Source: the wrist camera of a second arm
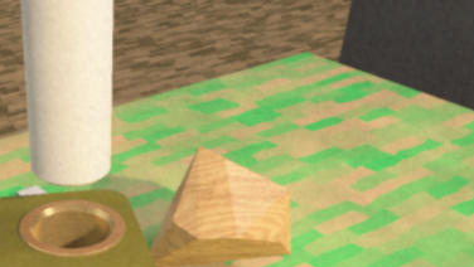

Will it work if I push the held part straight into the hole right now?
Yes. It's lined up and straight, so slide it straight in.
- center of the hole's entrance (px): [72, 225]
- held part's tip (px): [70, 170]
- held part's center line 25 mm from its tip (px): [69, 110]
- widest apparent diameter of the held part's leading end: 69 px
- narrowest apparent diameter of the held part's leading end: 32 px
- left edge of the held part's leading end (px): [36, 170]
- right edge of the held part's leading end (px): [105, 169]
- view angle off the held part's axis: 63°
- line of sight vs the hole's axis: 59°
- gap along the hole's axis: 25.6 mm
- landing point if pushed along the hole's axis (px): [72, 225]
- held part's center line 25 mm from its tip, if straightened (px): [69, 110]
